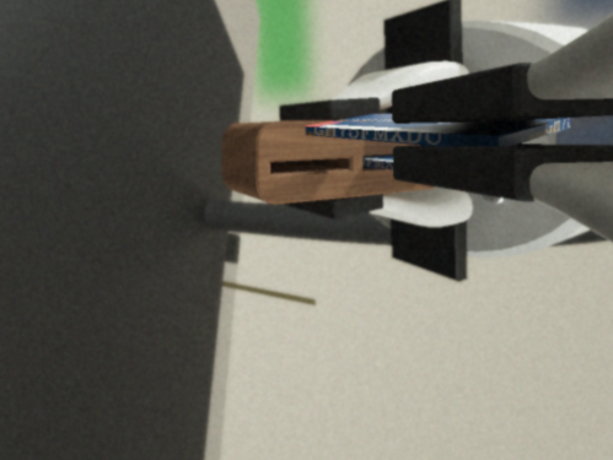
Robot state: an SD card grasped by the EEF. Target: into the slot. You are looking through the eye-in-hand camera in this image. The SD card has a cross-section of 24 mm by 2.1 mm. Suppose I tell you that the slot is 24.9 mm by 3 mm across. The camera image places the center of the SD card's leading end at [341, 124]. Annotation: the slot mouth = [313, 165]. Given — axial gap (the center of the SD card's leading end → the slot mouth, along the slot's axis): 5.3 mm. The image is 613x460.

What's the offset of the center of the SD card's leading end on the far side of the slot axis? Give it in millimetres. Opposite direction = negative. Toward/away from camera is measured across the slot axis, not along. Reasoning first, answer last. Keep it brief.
Leading end at [341, 124], slot at [313, 165]
Gap along the axis ≈ 5.3 mm
Pushed straight in, it lands at [323, 124]
Its miss has a component of 7.9 px to the far side
Scale that way ≈ 3.15 px/mm
Offset = 7.9 / 3.15 = 2.5 mm
Answer: 2.5

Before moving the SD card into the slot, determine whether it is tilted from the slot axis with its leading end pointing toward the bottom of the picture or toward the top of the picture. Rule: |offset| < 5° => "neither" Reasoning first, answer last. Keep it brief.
Leading end at [341, 124]
30 mm back along its center line: [518, 131]
If it were straight, that would be at [507, 119]
The difference has a component of 10.1 px toward the bottom of the picture
At about 6.53 px/mm, that's 10.1 / 6.53 = 1.5 mm
Its rear end leans asin(1.5 / 30) = 3° that way, so its leading end points toward the top of the picture
Answer: neither

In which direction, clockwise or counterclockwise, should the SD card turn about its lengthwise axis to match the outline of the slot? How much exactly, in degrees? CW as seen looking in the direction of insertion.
Clockwise, 7°

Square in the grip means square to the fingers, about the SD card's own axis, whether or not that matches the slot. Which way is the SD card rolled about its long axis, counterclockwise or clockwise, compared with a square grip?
Counterclockwise

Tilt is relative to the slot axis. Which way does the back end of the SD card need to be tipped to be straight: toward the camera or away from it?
The back end needs to be tipped toward the camera.

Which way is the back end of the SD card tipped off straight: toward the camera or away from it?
The back end is tipped away from the camera.

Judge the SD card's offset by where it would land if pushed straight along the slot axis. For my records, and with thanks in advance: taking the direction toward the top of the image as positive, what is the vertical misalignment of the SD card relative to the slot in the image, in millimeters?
+10.7 mm

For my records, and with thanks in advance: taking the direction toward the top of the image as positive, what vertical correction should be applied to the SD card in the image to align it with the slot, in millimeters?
-10.7 mm
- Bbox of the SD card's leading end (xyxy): [304, 114, 373, 135]
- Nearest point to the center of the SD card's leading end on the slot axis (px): [330, 168]
